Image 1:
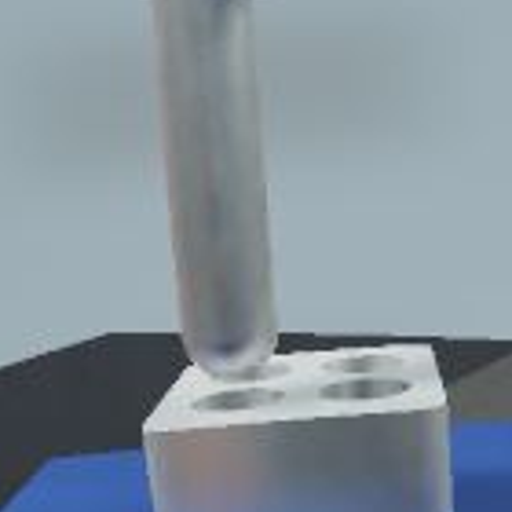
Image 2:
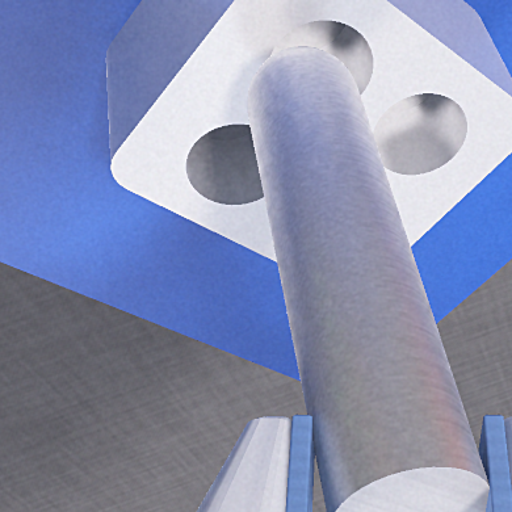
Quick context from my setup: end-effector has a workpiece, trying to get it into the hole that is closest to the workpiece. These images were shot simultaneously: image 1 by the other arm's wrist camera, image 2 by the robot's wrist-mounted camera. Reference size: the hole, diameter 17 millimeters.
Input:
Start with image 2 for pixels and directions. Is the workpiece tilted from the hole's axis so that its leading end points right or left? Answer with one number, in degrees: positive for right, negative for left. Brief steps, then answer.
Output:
Leading end at (295, 74)
50 mm back along its center line: (358, 311)
If it were straight, that would be at (359, 310)
The difference has a component of 1.4 px left
At about 8.42 px/mm, that's 1.4 / 8.42 = 0.2 mm
Its rear end leans asin(0.2 / 50) = 0° that way
=> 0
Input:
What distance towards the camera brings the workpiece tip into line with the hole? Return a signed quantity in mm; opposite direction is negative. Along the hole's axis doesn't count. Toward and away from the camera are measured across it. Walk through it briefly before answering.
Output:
Image 2: leading end at (295, 74), hole at (321, 69)
Image 1: leading end at (234, 377), hole at (237, 399)
Let g be the gap along the axis, d the offset away from image 2's camera, and s the offset to the right in image 2
s ≈ -4.0 mm
In image 2 it looks -0.4 mm out along the axis: 0.56 g + 0.83 d + 0.02 s = -0.4
In image 1 it looks 3.9 mm out along the axis: 0.98 g + 0.16 d + 0.16 s = 3.9
Solving: g = 5.3 mm, d = -3.9 mm
=> -3.9
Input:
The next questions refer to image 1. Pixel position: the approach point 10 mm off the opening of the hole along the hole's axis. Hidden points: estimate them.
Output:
(231, 345)
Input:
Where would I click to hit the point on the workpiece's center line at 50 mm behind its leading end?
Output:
(208, 87)
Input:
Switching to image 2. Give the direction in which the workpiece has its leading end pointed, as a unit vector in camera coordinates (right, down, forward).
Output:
[-0.20, -0.75, 0.63]
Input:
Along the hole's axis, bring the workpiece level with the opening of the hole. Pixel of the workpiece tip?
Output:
(290, 55)
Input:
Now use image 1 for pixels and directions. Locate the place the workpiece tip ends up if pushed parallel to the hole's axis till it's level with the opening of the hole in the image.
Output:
(238, 406)
